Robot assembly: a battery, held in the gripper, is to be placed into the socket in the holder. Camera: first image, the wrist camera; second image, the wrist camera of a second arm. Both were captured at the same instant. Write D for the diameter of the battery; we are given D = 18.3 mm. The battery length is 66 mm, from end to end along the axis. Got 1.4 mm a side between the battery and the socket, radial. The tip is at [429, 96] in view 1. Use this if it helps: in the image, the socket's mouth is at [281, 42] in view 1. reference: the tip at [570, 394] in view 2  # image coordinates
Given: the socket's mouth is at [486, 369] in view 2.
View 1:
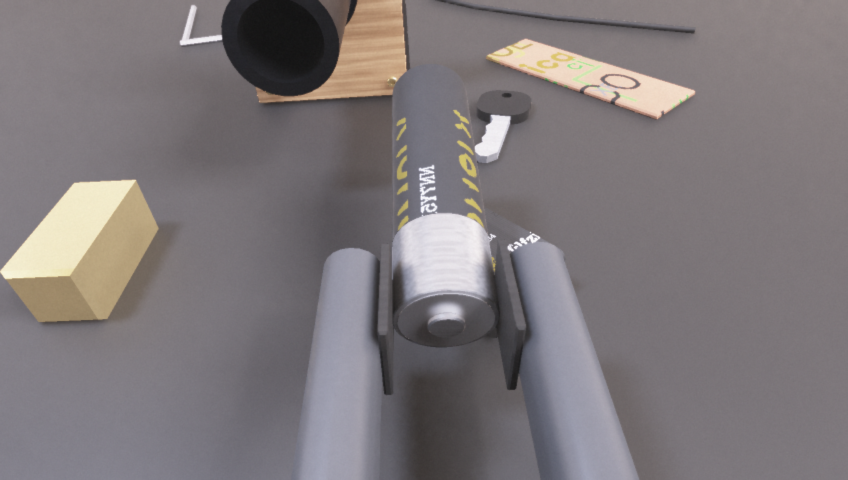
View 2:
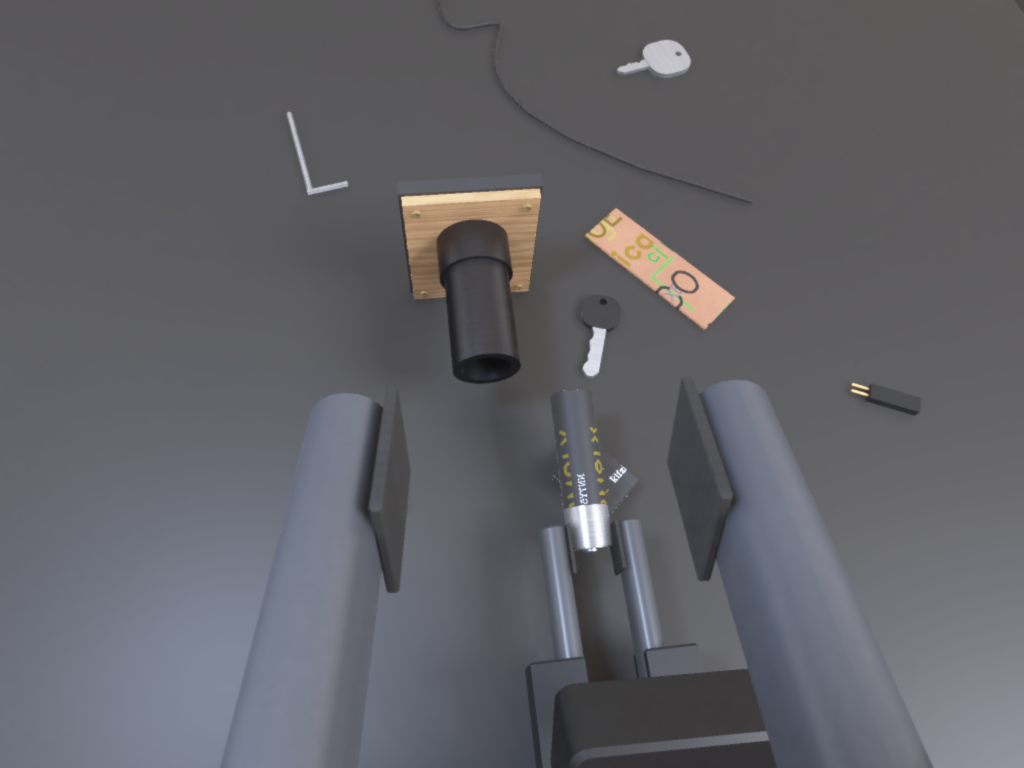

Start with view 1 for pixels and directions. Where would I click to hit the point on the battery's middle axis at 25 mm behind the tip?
[434, 164]
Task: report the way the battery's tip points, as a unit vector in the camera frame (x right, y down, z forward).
[-0.04, -0.76, 0.65]
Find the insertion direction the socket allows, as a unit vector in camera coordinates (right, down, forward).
[-0.03, -0.65, 0.76]
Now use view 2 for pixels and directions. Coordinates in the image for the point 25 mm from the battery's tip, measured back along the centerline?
[578, 451]
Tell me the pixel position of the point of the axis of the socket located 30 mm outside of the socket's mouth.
[494, 436]
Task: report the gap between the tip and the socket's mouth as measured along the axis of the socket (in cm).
1.0
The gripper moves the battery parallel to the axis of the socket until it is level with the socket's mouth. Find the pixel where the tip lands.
[567, 374]
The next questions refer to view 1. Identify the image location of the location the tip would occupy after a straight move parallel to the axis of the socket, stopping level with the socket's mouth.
[427, 80]
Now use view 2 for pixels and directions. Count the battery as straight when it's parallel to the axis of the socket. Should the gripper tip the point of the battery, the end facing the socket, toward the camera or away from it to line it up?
Away from it
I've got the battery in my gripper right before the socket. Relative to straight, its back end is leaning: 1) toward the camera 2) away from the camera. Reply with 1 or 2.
2
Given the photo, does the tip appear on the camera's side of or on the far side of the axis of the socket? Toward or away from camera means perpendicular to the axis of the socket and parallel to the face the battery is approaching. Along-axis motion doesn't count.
Far side
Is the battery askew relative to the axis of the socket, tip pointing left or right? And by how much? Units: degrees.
1 degree right
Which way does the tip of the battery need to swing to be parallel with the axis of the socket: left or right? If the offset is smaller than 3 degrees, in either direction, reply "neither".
neither
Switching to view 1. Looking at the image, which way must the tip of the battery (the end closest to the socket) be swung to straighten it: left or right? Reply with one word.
right
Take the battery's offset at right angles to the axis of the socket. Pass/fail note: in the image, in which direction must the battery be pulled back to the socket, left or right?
Left
